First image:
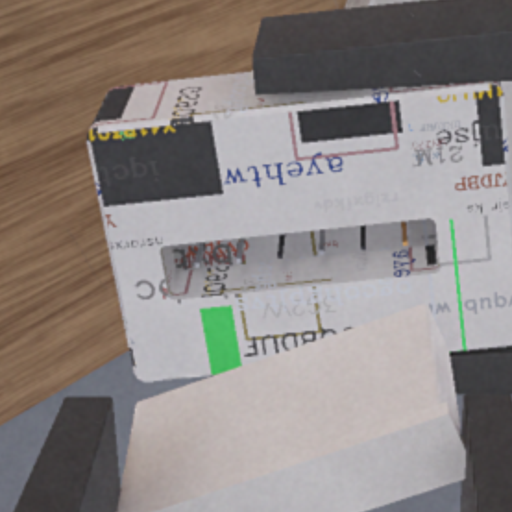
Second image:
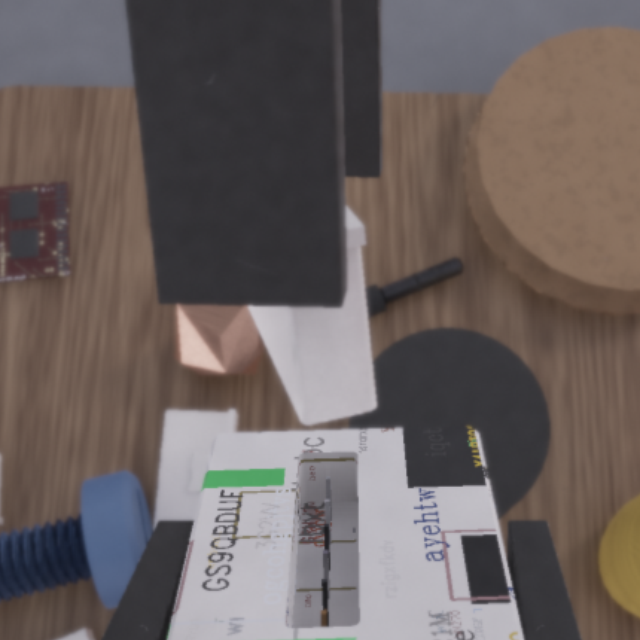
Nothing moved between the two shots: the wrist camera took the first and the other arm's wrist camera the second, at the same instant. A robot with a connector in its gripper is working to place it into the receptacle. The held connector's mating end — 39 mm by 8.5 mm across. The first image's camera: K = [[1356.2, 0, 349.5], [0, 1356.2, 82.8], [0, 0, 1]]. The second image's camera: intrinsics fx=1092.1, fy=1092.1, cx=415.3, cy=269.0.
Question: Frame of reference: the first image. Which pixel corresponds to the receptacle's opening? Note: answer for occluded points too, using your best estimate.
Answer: [300, 259]

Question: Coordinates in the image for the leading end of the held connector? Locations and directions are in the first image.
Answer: [291, 378]

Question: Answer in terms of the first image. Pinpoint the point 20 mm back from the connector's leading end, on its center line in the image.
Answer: [289, 490]

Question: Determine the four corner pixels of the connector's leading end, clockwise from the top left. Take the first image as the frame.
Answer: [133, 402], [426, 300], [450, 354], [162, 451]

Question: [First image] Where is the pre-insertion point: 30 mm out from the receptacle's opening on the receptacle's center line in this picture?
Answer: [290, 377]

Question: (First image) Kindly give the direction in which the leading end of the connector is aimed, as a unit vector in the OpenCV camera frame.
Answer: [-0.03, -0.42, 0.91]

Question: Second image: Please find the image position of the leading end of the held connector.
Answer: [301, 345]

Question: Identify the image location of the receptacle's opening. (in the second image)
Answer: [325, 528]

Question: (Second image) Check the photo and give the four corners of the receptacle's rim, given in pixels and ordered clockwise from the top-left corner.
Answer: [298, 453], [357, 451], [360, 625], [284, 628]

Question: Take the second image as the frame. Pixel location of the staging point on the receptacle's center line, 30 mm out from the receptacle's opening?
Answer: [318, 322]

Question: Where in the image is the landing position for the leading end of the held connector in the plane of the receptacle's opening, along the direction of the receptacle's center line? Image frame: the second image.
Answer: [309, 527]

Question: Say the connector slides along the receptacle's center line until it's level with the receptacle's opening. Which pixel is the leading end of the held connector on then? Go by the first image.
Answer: [300, 273]

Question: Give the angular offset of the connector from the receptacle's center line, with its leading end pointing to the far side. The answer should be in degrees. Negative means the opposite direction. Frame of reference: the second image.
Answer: +1

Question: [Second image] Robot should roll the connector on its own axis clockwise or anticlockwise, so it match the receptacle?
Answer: clockwise

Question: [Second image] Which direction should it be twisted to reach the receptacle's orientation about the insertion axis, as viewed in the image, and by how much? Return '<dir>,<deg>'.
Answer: clockwise,15

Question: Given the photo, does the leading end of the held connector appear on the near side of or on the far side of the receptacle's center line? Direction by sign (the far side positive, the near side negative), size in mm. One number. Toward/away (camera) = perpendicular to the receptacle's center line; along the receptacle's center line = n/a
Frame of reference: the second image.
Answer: +0.4

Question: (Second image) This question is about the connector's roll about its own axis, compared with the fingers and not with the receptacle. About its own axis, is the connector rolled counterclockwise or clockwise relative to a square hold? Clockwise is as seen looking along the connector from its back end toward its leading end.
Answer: Counterclockwise

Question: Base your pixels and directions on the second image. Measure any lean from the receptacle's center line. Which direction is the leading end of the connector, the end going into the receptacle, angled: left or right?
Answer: right

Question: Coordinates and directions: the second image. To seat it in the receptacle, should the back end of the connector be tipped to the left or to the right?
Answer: right

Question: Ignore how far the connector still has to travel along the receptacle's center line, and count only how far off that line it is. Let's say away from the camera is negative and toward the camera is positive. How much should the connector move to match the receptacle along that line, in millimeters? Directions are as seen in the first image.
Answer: +2.2 mm
